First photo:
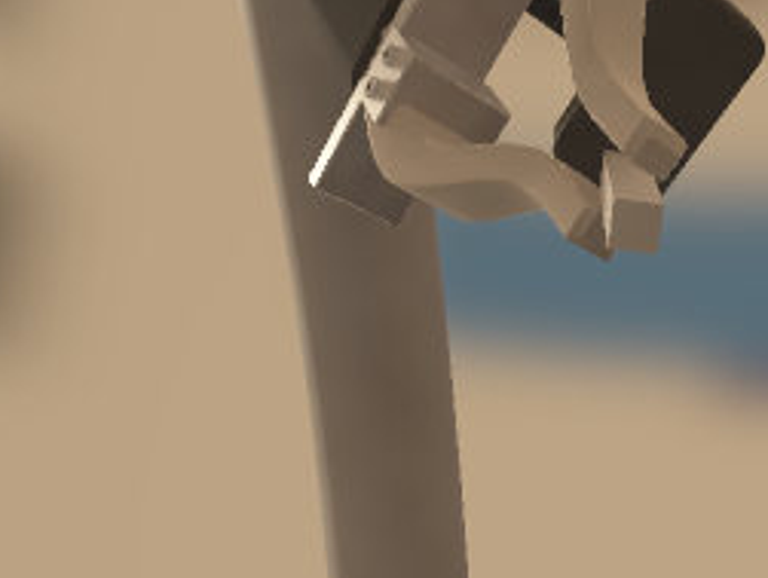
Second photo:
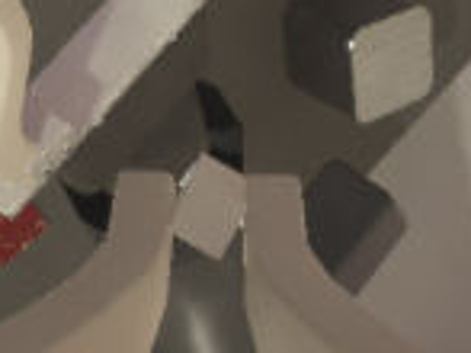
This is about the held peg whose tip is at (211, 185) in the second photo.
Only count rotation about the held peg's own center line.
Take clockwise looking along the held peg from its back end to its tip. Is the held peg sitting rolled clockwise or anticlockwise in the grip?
Clockwise
